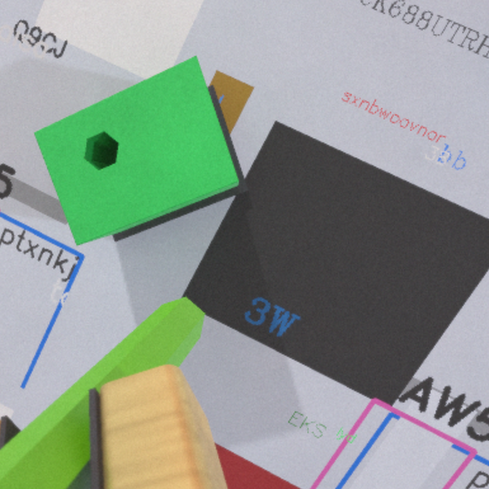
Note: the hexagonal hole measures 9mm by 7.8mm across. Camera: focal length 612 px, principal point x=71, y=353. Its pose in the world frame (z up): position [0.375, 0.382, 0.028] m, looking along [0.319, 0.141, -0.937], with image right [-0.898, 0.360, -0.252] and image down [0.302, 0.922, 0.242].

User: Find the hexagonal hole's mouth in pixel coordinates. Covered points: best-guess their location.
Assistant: x=101, y=151
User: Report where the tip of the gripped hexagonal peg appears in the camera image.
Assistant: x=182, y=319
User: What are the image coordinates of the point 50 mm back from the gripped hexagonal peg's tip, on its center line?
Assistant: x=76, y=438
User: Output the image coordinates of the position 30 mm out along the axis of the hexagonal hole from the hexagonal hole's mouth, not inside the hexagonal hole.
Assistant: x=69, y=140
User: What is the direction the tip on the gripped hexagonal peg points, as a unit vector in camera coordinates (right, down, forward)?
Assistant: [0.38, -0.29, 0.88]
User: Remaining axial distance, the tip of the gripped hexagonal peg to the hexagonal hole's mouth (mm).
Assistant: Can't tell exactly from nearly end-on: probably 41 to 58 mm. A side view would settle it.
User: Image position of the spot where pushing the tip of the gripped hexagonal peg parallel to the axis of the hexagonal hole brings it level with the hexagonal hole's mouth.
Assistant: x=196, y=285
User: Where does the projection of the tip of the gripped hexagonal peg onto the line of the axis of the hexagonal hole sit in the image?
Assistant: x=48, y=133
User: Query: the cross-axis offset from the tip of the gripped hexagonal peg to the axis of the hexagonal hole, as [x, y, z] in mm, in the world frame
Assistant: [10.7, -38.3, 0.0]
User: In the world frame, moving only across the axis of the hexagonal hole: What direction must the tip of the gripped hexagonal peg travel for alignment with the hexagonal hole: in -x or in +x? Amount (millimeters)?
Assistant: +x, 10.7 mm
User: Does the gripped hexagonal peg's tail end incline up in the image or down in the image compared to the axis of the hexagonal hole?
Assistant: Down
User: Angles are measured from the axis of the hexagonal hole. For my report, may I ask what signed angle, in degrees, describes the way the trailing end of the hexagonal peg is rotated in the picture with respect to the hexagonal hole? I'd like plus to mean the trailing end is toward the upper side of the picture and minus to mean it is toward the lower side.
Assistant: -4°
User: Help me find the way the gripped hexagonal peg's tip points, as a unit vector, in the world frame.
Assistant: [-0.15, -0.01, -0.99]
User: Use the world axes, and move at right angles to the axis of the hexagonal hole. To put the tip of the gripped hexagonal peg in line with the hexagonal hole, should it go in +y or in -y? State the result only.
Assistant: -y
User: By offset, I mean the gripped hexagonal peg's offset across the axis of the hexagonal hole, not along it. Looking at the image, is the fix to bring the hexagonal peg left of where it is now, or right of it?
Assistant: The fix is to bring it left.
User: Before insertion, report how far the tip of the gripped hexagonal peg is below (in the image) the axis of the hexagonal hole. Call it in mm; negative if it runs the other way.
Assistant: +31.5
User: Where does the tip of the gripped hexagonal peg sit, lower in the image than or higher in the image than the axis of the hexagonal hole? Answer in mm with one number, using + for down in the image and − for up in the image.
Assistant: +31.5
